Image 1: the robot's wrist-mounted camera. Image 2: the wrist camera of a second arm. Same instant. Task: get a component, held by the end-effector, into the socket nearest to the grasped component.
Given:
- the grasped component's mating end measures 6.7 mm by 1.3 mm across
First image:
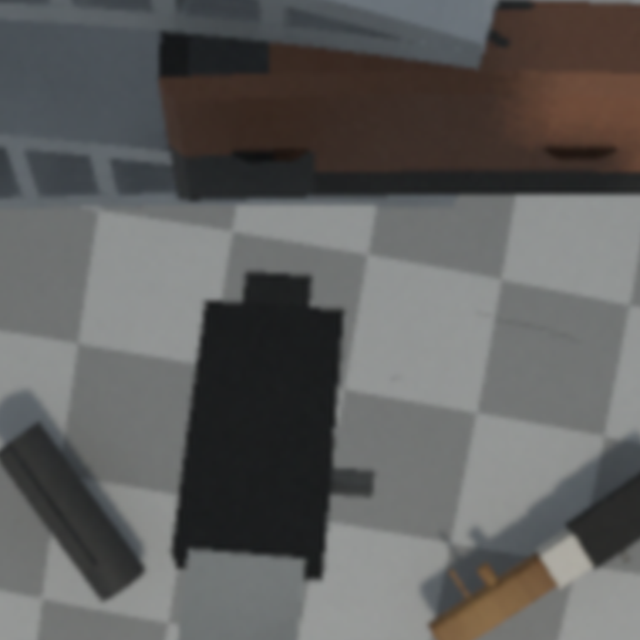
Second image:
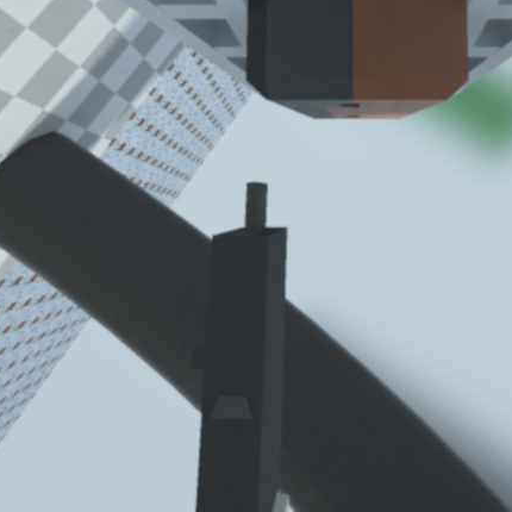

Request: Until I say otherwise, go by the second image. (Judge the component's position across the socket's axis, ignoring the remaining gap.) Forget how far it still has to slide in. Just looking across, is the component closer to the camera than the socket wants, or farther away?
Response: farther away
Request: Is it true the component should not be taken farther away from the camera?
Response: Yes
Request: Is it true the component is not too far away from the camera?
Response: No
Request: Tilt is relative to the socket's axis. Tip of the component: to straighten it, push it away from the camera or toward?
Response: Toward
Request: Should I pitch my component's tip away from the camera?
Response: No.
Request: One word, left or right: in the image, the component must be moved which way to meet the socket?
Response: right
